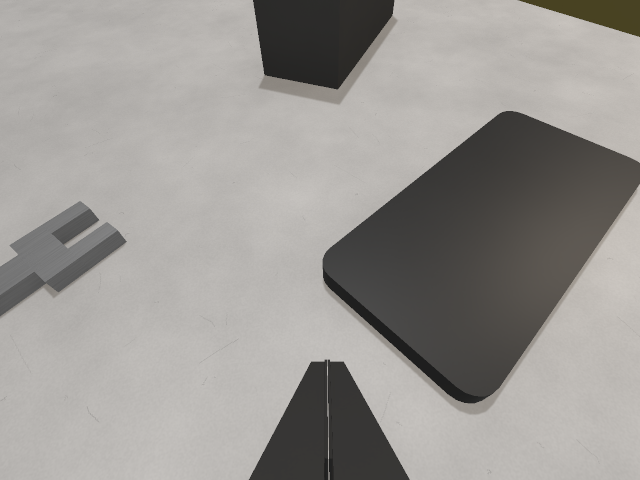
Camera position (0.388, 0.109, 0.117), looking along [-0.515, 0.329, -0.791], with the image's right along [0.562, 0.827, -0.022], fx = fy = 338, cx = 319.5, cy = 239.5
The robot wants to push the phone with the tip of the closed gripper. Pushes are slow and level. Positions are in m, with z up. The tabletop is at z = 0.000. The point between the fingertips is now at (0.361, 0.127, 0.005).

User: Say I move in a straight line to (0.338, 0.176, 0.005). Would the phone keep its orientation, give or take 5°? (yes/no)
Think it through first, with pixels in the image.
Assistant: The push goes from (327, 375) to (394, 253).
In the image, it goes mostly up.
The center of mass is at (495, 216).
The push's line passes left of the center of mass.
Pushing up, left of the center of mass, turns it clockwise.
Answer: no
